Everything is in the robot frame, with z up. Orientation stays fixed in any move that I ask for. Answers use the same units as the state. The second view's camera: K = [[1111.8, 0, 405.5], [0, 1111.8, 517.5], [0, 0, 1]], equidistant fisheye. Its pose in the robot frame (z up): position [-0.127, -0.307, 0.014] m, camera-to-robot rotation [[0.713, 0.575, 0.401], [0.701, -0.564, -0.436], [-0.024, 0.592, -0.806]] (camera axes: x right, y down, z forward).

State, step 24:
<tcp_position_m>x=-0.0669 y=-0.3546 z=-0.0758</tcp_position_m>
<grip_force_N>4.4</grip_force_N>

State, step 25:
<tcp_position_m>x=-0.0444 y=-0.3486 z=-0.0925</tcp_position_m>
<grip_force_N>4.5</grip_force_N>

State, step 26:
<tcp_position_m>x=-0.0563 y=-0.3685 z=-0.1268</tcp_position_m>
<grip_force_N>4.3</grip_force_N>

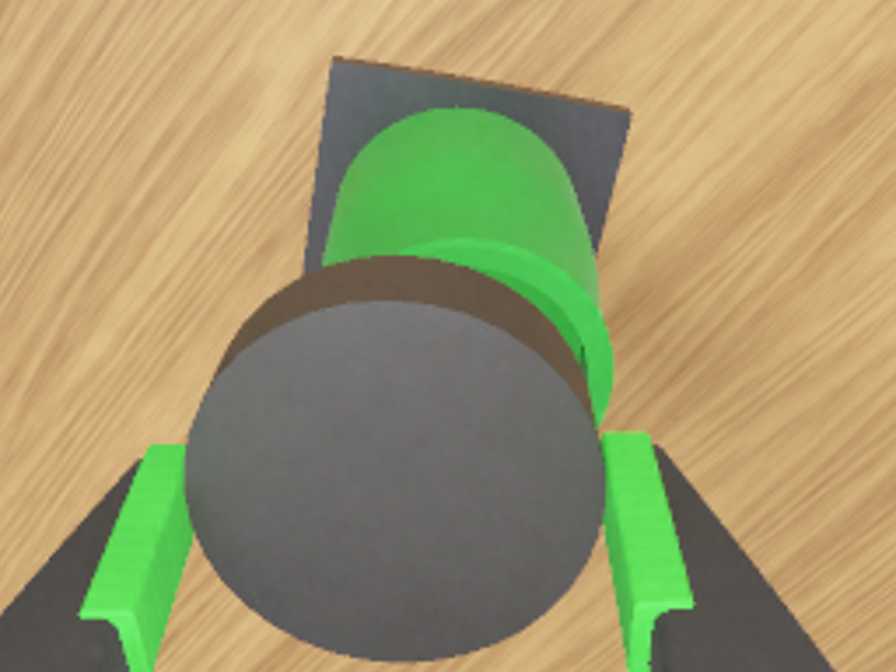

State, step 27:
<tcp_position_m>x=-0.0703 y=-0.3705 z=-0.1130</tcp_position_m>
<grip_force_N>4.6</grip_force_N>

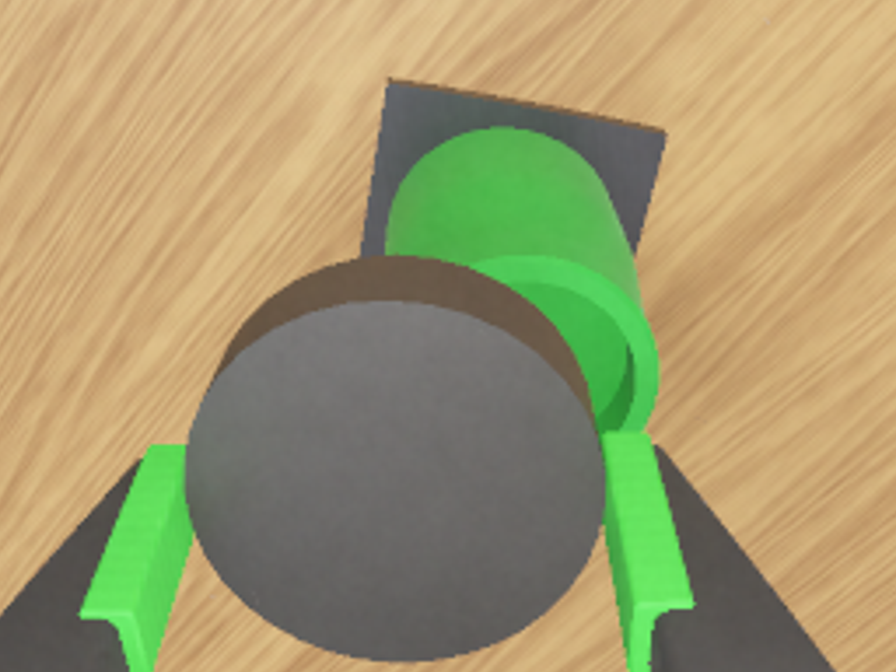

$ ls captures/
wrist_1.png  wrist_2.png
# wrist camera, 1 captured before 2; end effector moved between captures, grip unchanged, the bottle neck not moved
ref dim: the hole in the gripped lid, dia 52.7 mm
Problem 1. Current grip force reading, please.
4.6 N
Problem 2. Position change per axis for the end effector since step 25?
x=-0.0259 y=-0.0219 z=-0.0205
